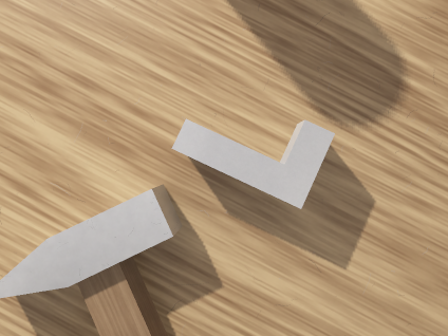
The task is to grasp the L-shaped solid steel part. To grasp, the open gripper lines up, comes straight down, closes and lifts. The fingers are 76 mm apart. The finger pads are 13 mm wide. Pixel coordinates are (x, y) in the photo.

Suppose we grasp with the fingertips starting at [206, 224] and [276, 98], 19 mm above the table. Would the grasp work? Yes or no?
Yes
